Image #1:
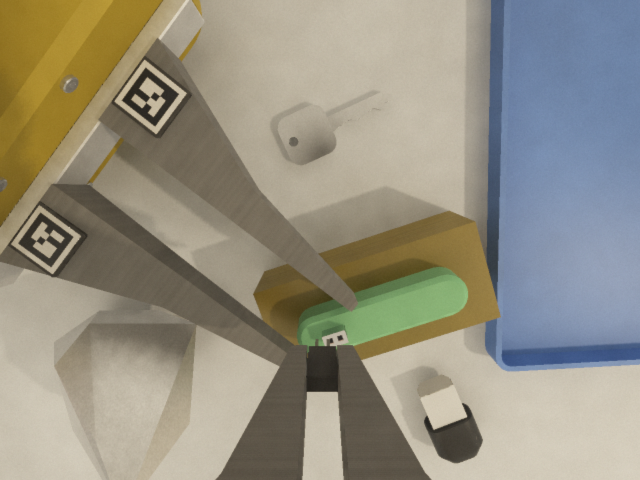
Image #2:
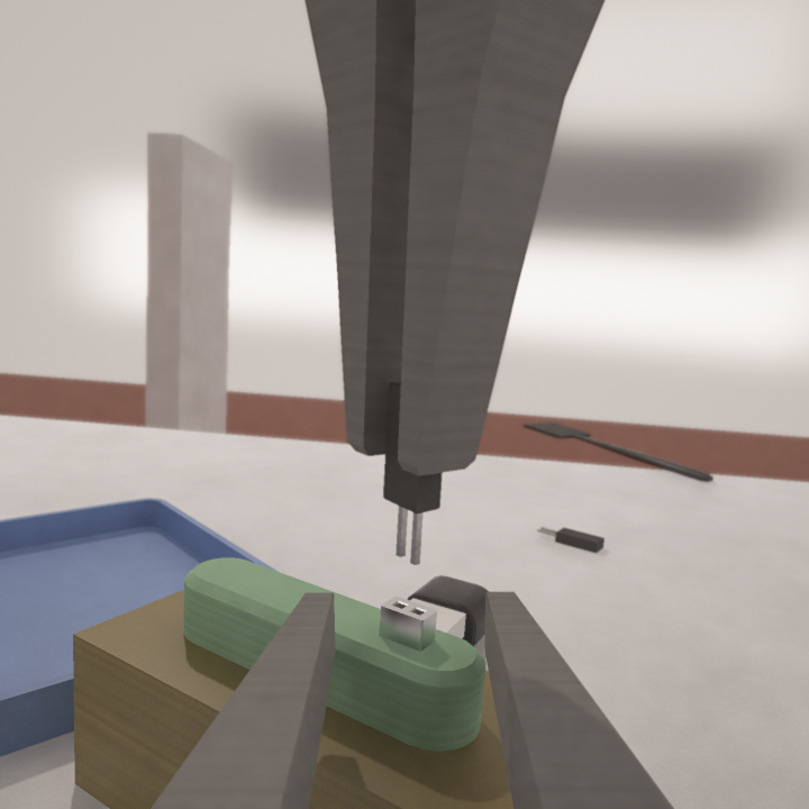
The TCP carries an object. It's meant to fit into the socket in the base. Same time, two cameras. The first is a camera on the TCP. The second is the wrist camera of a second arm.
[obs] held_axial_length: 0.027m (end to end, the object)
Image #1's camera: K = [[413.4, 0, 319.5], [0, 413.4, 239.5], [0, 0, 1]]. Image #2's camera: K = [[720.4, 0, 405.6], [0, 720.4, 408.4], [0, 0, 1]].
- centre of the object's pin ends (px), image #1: [322, 340]
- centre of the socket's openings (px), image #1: [335, 339]
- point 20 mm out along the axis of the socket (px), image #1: [337, 369]
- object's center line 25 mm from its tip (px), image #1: [322, 380]
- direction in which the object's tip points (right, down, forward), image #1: [0.01, -0.17, 0.98]
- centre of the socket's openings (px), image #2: [409, 607]
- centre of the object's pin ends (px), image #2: [407, 559]
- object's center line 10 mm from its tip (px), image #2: [411, 496]
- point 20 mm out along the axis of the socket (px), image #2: [418, 489]
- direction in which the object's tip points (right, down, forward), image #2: [-0.05, 0.98, 0.20]
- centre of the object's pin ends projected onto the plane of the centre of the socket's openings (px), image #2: [402, 626]
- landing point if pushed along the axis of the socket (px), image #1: [322, 326]
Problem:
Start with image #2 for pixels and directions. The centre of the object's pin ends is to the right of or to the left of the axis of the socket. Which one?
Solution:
left
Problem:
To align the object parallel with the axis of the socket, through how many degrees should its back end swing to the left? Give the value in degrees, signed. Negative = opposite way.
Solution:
-1
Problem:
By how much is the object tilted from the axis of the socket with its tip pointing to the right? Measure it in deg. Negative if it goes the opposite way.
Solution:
1
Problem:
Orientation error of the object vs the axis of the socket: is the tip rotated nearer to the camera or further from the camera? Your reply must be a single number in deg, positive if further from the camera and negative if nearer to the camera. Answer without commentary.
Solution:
1
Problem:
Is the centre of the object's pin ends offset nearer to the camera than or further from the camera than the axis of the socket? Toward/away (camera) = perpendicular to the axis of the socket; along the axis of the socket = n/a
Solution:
nearer
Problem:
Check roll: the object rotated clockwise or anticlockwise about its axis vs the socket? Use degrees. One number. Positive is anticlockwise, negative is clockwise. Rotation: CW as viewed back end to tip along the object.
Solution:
-18
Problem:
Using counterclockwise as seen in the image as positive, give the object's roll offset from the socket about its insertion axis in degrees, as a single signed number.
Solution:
-18
